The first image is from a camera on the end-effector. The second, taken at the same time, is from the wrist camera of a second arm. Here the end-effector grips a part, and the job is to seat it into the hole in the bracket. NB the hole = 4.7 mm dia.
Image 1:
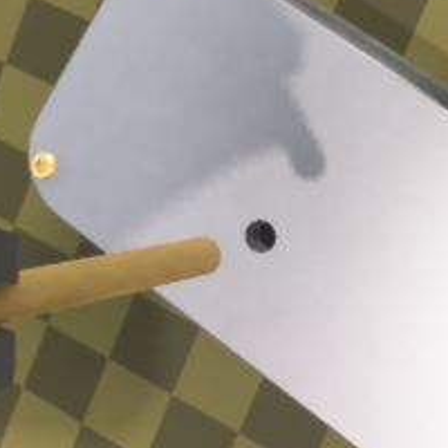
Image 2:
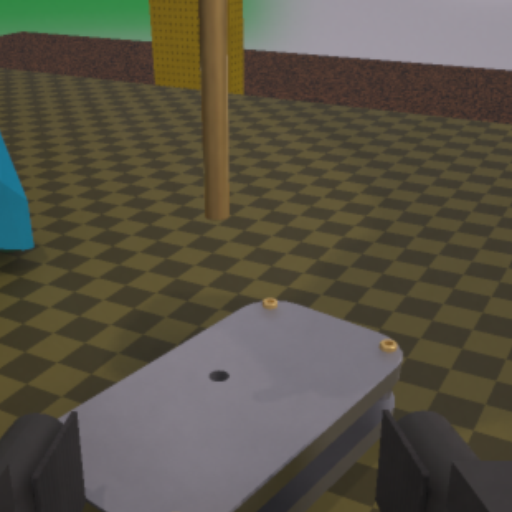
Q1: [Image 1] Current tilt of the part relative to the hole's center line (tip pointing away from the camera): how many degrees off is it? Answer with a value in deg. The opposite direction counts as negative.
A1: -5.8
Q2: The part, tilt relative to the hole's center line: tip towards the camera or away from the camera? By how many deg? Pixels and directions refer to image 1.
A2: Towards, 5.8°
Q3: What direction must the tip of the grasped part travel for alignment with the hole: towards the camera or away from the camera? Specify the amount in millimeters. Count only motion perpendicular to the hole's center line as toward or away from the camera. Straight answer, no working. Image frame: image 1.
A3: Away, 8.0 mm
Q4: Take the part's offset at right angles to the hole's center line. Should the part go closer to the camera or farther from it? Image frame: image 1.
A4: Farther
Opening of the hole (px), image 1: (260, 236)
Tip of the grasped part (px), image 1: (205, 255)
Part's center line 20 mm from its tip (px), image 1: (113, 274)
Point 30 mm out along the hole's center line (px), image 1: (175, 257)
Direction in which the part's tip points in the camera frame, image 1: [0.58, -0.06, 0.81]
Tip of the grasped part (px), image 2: (217, 218)
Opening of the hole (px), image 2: (219, 376)
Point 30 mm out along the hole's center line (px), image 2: (215, 250)
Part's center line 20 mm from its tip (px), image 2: (214, 95)
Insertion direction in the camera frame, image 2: [0.01, 0.79, 0.62]
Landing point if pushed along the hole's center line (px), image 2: (222, 396)
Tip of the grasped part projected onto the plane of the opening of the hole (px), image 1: (313, 227)
